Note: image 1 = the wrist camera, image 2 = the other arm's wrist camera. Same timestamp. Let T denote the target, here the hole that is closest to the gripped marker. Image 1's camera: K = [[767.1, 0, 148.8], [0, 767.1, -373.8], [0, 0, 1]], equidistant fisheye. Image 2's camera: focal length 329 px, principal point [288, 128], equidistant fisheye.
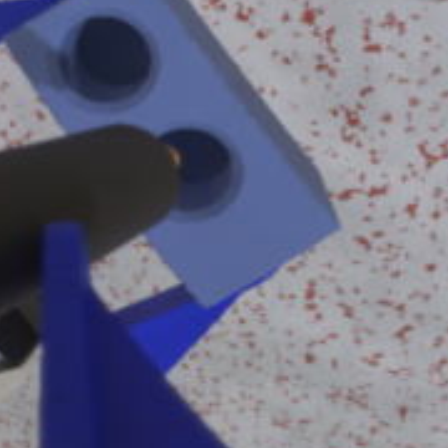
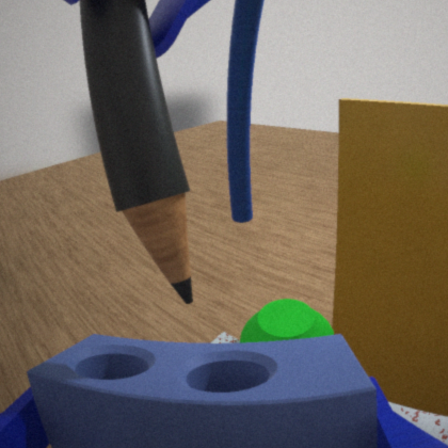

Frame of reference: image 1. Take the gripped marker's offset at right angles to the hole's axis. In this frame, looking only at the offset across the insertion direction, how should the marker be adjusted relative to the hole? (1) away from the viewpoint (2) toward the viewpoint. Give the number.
1
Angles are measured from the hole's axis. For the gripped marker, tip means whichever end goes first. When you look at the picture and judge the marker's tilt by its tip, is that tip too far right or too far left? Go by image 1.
The tip is too far right.
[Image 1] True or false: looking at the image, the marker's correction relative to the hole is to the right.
True
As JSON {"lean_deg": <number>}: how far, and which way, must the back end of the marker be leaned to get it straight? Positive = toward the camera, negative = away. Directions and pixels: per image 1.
{"lean_deg": -3}
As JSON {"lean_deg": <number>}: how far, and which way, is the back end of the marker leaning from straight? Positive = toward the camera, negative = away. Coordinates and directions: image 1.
{"lean_deg": 3}
